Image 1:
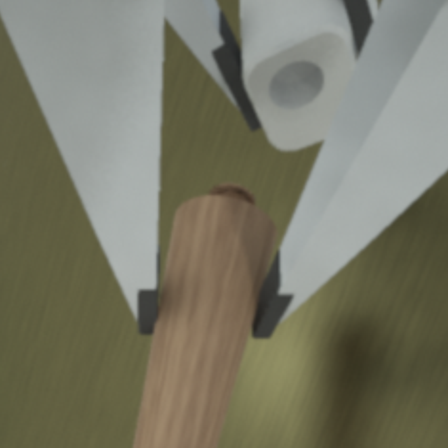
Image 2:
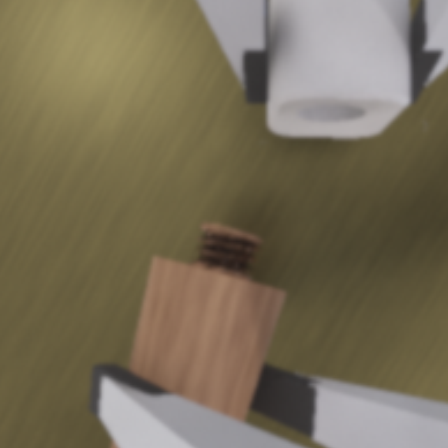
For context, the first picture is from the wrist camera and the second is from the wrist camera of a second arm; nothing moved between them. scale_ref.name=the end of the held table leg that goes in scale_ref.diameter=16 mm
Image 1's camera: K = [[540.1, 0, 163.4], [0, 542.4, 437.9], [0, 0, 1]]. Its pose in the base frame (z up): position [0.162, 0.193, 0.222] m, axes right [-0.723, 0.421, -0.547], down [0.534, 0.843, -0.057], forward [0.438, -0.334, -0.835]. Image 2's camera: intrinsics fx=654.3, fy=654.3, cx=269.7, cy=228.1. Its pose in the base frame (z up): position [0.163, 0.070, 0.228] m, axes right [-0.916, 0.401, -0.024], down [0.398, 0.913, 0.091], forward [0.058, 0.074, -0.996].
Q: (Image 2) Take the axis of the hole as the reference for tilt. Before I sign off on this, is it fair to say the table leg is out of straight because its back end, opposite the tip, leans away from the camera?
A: No
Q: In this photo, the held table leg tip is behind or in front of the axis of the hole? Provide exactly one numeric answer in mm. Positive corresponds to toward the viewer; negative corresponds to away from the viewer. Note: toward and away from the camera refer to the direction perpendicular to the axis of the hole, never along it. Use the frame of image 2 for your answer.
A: -2.0
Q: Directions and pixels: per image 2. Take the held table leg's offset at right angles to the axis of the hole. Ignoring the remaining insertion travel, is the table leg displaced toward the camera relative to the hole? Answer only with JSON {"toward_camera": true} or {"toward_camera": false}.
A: {"toward_camera": false}
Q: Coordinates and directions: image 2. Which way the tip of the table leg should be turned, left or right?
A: It should be turned to the left.
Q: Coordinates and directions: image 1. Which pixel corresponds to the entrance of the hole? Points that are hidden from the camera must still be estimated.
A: (296, 86)
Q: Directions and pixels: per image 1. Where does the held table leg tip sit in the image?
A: (232, 197)
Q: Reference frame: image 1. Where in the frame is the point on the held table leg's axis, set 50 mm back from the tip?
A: (198, 343)
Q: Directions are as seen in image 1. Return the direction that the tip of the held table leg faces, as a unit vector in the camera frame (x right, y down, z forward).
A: [0.23, -0.96, 0.15]
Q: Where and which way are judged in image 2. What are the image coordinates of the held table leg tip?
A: (232, 231)
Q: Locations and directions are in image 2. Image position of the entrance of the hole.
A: (331, 113)
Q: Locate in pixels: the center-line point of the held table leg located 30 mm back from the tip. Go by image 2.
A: (199, 352)
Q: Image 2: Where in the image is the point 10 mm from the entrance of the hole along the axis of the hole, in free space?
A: (331, 154)
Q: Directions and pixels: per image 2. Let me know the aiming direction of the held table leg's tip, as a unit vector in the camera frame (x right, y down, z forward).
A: [0.26, -0.96, 0.10]
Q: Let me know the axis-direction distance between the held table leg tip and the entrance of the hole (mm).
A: 28.7 mm
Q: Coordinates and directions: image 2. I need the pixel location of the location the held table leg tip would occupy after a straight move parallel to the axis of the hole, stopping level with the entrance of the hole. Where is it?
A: (233, 115)
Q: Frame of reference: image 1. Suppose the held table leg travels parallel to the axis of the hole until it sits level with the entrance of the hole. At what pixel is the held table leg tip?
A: (229, 125)
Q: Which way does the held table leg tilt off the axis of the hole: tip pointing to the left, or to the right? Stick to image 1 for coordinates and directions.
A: right
